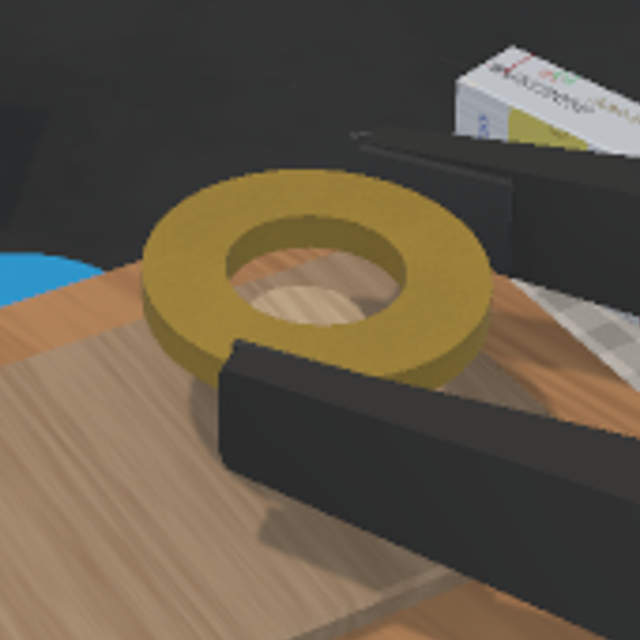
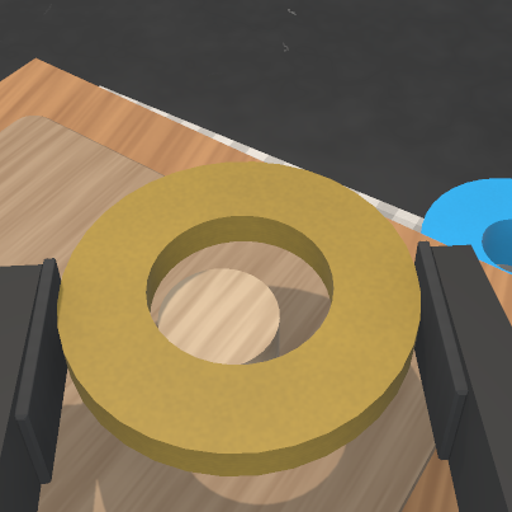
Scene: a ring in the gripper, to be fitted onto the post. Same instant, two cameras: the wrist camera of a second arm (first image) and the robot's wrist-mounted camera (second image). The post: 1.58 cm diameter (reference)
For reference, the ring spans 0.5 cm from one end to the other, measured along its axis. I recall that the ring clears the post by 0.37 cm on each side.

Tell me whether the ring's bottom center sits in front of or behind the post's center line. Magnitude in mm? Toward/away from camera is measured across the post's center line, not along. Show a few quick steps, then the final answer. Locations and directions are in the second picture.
The second picture: bottom at (241, 309), post at (218, 315)
The first picture: bottom at (314, 301), post at (304, 323)
Let g be the gap along the axis, d the offset away from the second picture's camera, and s the offset to the right in the second picture
s ≈ 2.9 mm
In the second picture it looks 0.6 mm out along the axis: 0.6 g + 0.8 d - 0.02 s = 0.6
In the first picture it looks 1.3 mm across the axis (right is positive): -0.95 d + 0.31 s = 1.3
Solving: g = 1.7 mm, d = -0.4 mm
Answer: In front, 0.4 mm
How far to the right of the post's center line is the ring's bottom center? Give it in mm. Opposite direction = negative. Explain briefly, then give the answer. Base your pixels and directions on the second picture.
Bottom at (241, 309), post at (218, 315)
Gap along the axis ≈ 1.5 mm
Pushed straight on, it lands at (241, 316)
Its miss has a component of 22.4 px to the right
Scale that way ≈ 7.73 px/mm
Offset = 22.4 / 7.73 = 2.9 mm
Answer: +2.9
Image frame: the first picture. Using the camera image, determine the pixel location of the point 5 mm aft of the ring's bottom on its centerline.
(315, 269)
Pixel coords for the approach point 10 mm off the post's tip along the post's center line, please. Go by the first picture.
(306, 258)
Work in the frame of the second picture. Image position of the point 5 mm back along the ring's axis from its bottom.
(240, 284)
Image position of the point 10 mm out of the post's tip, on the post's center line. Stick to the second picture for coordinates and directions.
(215, 265)
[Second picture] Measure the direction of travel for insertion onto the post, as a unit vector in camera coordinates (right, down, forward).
[-0.01, 0.76, 0.65]
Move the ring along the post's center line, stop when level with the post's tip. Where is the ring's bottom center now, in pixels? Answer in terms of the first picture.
(314, 310)
